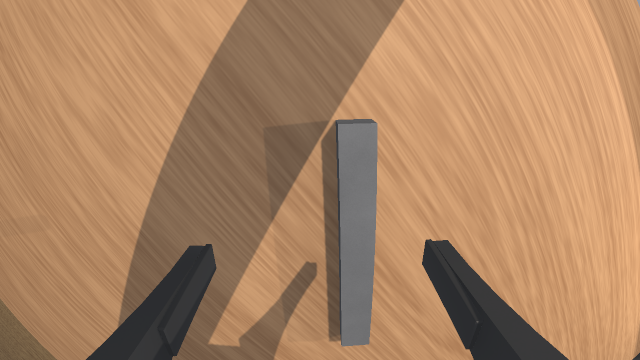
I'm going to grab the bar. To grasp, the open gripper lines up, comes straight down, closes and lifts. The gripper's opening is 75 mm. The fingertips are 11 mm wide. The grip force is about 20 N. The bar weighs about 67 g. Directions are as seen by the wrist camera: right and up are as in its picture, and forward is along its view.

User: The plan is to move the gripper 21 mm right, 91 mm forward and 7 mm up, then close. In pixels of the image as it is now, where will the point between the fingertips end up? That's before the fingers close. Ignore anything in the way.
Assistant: (352, 211)

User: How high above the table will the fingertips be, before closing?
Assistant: 10 mm

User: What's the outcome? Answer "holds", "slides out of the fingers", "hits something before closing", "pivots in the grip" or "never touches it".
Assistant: holds
